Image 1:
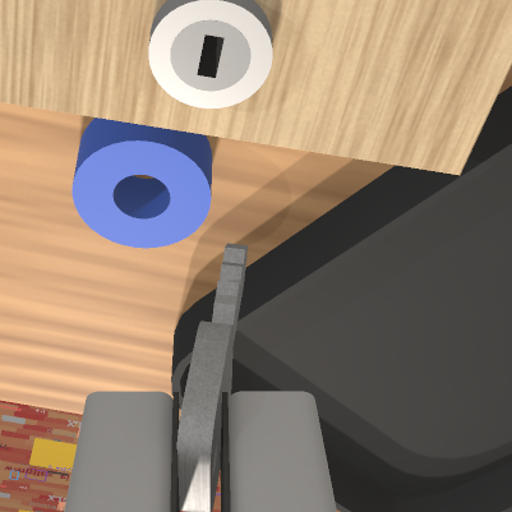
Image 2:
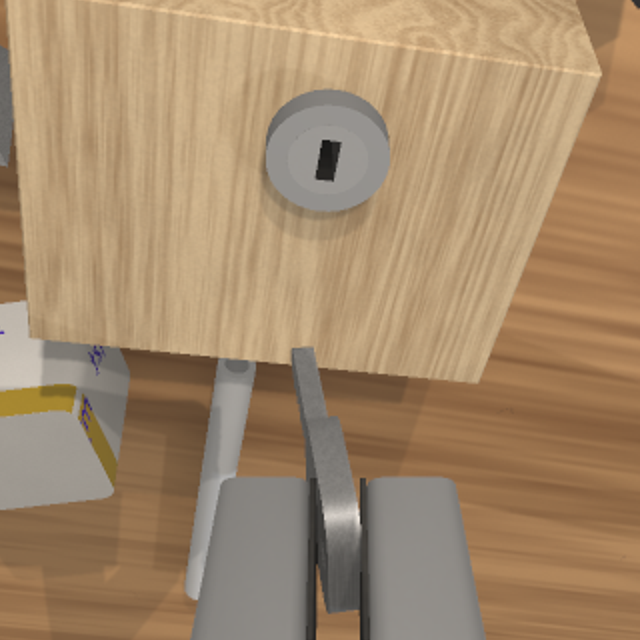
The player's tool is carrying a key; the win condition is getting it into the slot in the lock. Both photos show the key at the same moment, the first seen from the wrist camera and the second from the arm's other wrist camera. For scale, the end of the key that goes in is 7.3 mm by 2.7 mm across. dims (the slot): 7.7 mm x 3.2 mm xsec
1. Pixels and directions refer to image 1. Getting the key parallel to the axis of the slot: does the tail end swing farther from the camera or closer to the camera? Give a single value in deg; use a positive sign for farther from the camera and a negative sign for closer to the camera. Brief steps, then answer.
Leading end at (237, 249)
30 mm back along its center line: (203, 433)
If it were straight, that would be at (236, 429)
The difference has a component of 7.0 px farther from the camera
At about 5.16 px/mm, that's 7.0 / 5.16 = 1.4 mm
Its tail end leans asin(1.4 / 30) = 3° that way, so its leading end points closer to the camera
Final answer: -3
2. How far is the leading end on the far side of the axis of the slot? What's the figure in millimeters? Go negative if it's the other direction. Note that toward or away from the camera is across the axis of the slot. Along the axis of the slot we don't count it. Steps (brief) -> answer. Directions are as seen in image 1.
Image 1: leading end at (237, 249), slot at (210, 56)
Image 2: leading end at (300, 353), slot at (328, 160)
Let g be the gap along the axis, d the offset away from image 1's camera, and s the offset to the right in image 1
s ≈ 4.6 mm
In image 1 it looks 24.9 mm out along the axis: 0.54 g + 0.84 d - 0.02 s = 24.9
In image 2 it looks 24.9 mm out along the axis: 0.57 g - 0.82 d - 0.02 s = 24.9
Solving: g = 45.0 mm, d = 0.8 mm
Final answer: +0.8
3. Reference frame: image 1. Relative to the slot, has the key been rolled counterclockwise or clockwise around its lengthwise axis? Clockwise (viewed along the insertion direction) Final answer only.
counterclockwise
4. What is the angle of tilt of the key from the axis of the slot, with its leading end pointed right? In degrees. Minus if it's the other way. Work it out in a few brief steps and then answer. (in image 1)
Leading end at (237, 249)
30 mm back along its center line: (203, 433)
If it were straight, that would be at (236, 429)
The difference has a component of 32.8 px left
At about 8.64 px/mm, that's 32.8 / 8.64 = 3.8 mm
Its tail end leans asin(3.8 / 30) = 7° that way, so its leading end points right
Final answer: +7
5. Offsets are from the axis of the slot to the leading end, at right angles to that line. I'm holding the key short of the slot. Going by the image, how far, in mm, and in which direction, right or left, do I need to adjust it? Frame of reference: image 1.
4.6 mm, left
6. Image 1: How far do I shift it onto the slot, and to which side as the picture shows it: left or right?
4.6 mm to the left
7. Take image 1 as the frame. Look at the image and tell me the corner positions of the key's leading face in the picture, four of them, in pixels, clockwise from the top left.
(227, 243), (247, 245), (247, 256), (227, 254)
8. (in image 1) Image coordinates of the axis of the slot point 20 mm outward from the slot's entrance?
(207, 130)
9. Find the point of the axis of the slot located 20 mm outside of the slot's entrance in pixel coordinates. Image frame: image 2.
(330, 238)
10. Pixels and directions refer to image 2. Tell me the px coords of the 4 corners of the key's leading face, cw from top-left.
(290, 348), (310, 346), (311, 358), (291, 360)
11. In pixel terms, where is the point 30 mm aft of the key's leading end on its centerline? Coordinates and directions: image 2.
(334, 528)
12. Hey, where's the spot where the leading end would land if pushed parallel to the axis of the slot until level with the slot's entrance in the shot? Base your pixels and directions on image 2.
(299, 156)
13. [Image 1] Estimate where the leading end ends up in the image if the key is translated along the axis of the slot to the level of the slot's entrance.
(238, 61)
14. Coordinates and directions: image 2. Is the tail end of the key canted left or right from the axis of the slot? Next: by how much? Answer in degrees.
right, 7°
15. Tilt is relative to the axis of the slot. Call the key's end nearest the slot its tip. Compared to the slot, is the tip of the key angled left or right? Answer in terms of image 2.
Left.
